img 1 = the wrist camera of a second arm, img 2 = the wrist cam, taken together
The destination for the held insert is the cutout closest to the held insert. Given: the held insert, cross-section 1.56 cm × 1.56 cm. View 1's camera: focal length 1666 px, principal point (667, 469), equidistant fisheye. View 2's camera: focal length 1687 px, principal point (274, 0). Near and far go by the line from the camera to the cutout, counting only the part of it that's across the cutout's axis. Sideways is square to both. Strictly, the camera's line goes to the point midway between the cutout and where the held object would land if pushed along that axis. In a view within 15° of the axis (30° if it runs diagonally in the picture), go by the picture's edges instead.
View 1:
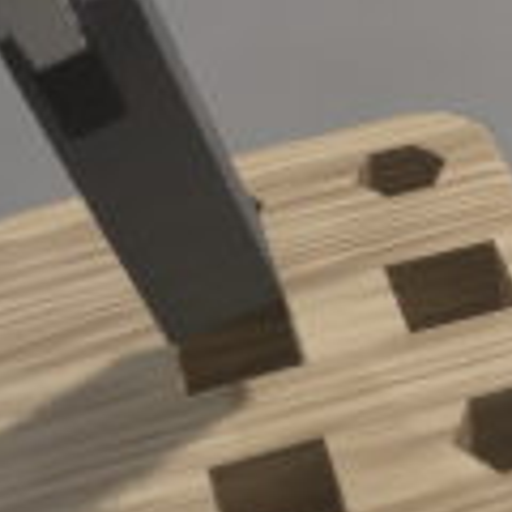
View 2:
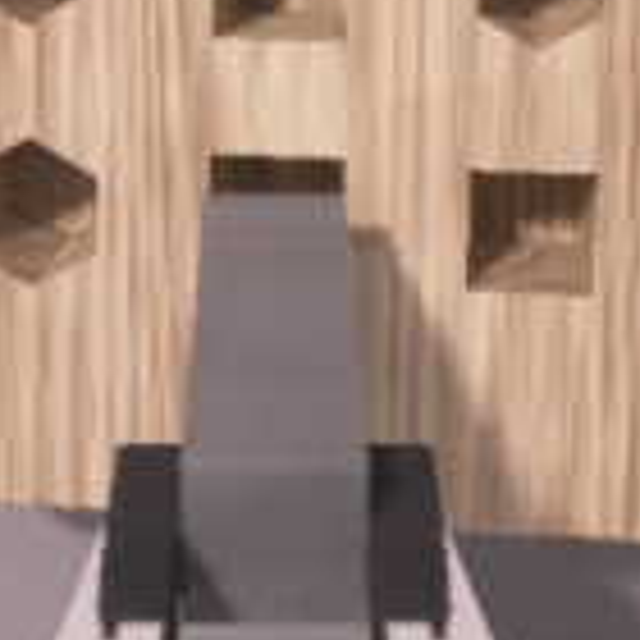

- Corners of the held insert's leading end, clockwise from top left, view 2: (203, 193), (344, 193), (342, 316), (205, 316)
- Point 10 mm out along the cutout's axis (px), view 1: (220, 281)
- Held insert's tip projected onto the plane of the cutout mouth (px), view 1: (232, 346)
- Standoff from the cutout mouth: 1.08 cm
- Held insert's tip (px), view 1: (216, 280)
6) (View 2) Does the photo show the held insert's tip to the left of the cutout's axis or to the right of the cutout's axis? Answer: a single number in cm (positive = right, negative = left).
0.09
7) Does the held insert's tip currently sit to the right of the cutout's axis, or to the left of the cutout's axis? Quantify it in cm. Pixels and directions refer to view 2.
0.09 cm right
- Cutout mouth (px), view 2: (277, 223)
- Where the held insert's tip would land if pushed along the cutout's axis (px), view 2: (283, 227)
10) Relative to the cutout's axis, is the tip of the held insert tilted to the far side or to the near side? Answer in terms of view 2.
Near side
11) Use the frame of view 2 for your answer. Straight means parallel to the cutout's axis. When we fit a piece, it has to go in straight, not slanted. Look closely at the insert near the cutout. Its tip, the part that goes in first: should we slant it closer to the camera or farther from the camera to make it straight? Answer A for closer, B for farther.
B
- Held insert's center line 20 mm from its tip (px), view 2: (274, 354)
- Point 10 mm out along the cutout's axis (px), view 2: (268, 248)
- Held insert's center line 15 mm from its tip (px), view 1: (171, 198)
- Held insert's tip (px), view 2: (274, 255)
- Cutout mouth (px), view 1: (235, 341)
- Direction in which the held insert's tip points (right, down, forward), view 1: [0.17, 0.58, 0.80]
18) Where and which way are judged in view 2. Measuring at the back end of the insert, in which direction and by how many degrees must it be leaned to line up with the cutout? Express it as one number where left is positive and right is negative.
+9°
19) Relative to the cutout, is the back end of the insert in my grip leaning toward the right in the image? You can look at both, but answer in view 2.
Yes
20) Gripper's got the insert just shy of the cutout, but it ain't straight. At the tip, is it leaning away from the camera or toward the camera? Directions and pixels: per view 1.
Away
